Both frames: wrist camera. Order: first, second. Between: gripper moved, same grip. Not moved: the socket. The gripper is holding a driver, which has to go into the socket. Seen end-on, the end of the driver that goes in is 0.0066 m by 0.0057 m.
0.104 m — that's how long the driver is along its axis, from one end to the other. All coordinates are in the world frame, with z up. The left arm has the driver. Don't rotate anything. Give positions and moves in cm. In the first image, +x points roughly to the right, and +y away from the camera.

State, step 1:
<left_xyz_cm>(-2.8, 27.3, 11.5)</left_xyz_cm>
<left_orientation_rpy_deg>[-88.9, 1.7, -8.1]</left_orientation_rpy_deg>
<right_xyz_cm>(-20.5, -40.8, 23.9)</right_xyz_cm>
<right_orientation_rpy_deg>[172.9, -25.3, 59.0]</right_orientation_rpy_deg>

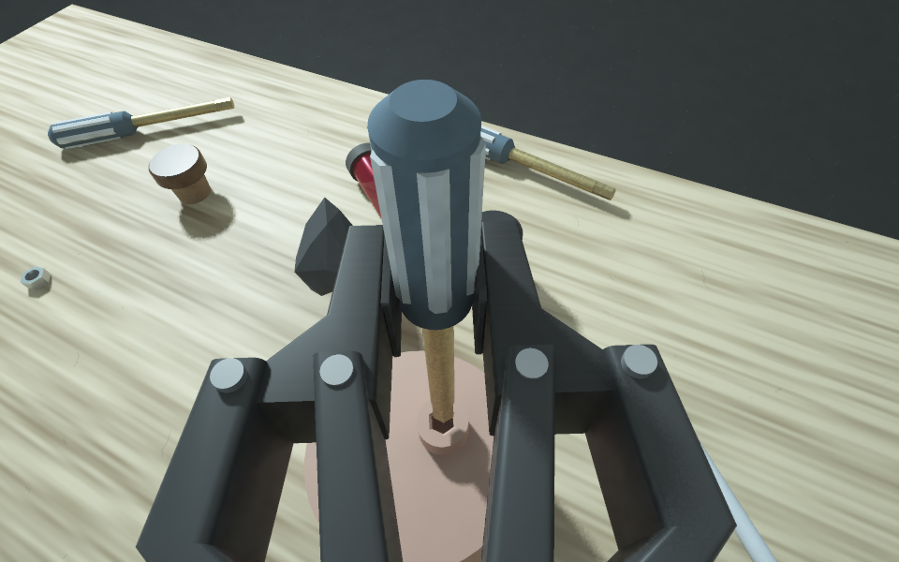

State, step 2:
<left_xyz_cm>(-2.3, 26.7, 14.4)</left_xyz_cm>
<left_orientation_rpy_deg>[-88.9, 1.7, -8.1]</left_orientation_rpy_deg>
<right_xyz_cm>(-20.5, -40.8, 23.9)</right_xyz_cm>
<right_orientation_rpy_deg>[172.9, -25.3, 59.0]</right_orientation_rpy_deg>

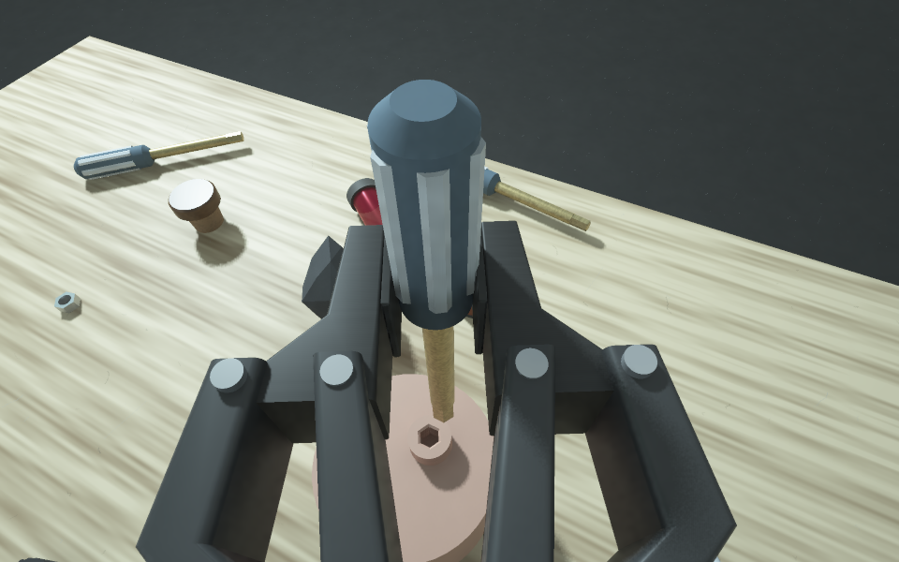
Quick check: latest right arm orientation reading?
[172.9, -25.3, 59.0]
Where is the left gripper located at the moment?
(-2.3, 26.7, 14.4)
